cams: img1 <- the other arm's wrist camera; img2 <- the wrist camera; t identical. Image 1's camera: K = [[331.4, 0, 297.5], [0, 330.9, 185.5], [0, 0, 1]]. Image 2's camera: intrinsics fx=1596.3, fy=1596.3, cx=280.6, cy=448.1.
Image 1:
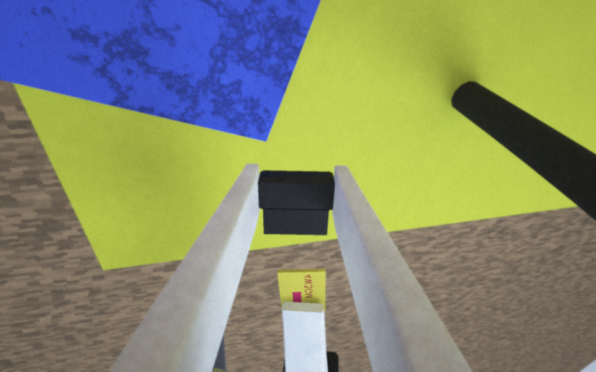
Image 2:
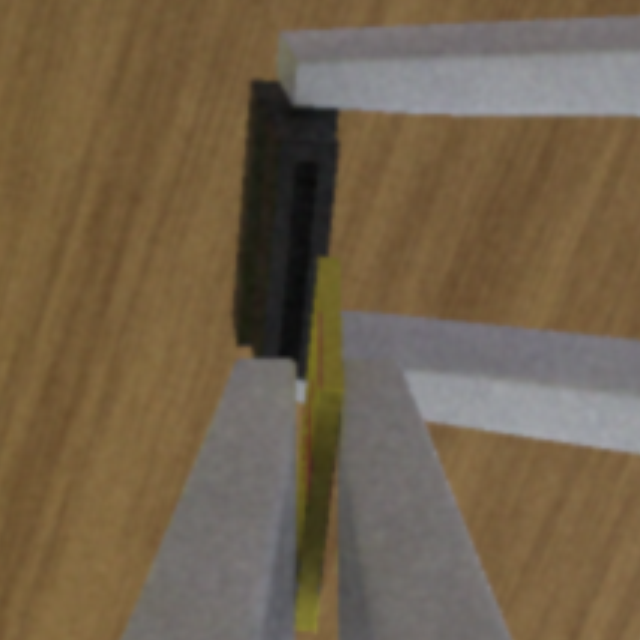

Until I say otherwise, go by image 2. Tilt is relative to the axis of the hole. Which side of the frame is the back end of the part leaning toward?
Left
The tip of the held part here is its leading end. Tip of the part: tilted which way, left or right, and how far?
6° to the right
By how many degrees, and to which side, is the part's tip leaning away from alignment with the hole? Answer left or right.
6 degrees, right
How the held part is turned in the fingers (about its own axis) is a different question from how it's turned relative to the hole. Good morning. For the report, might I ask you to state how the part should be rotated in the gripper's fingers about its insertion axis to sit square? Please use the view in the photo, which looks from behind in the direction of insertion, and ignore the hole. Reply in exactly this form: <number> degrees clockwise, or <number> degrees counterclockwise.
5 degrees counterclockwise
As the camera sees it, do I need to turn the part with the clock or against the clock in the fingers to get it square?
against
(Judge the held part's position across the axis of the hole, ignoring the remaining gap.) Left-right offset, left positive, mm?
0.9 mm
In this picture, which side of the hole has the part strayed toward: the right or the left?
It has strayed toward the left.
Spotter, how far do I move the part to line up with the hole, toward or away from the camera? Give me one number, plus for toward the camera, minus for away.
+3.3 mm
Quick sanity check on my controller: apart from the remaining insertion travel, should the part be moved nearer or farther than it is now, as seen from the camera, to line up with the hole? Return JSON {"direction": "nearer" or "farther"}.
{"direction": "nearer"}
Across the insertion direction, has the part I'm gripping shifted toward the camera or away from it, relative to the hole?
It has shifted away from the camera.
